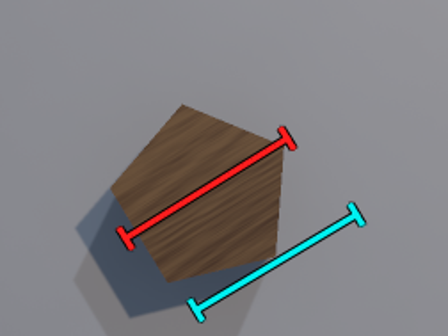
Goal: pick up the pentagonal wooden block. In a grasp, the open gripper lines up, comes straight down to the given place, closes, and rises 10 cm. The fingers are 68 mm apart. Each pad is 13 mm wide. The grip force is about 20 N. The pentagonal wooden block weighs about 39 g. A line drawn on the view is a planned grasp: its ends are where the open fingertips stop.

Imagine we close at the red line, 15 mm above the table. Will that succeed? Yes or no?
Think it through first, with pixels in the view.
Open fingertips: (125, 238) and (287, 138)
Way in: clear.
The fingers overlap it by 10 mm from their tips.
Width at the pads: 58 mm
Once gripped, the pads press on it head-on.
Weight: about 39 g
Center of mass: (205, 195), 4 mm horizontally from the middle of where it's gripped
The pads can hold that.
Answer: Yes
